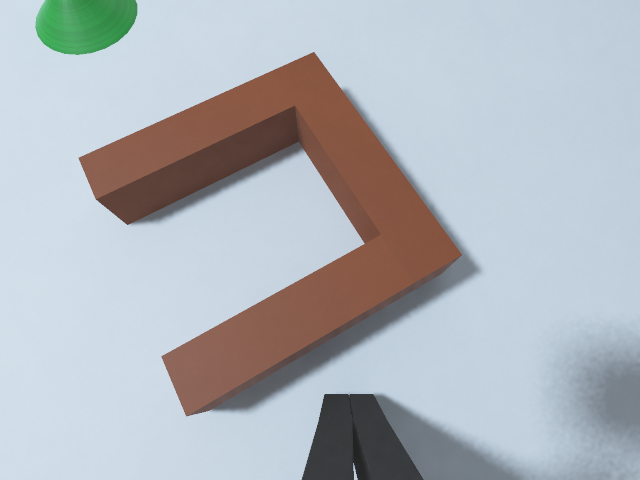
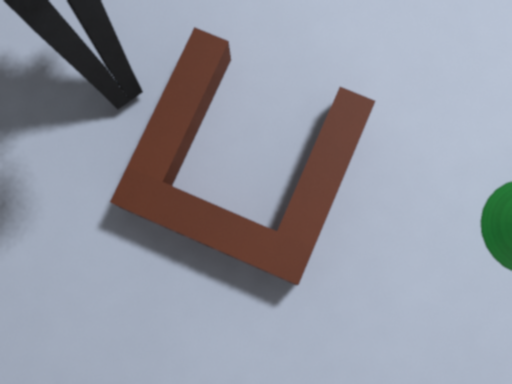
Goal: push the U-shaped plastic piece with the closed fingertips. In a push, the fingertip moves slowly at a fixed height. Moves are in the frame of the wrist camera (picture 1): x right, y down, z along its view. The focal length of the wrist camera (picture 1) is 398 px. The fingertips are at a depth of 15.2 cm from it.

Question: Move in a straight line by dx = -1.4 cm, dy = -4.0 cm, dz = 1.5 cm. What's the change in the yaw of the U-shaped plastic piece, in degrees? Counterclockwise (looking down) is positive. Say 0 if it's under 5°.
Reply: 0
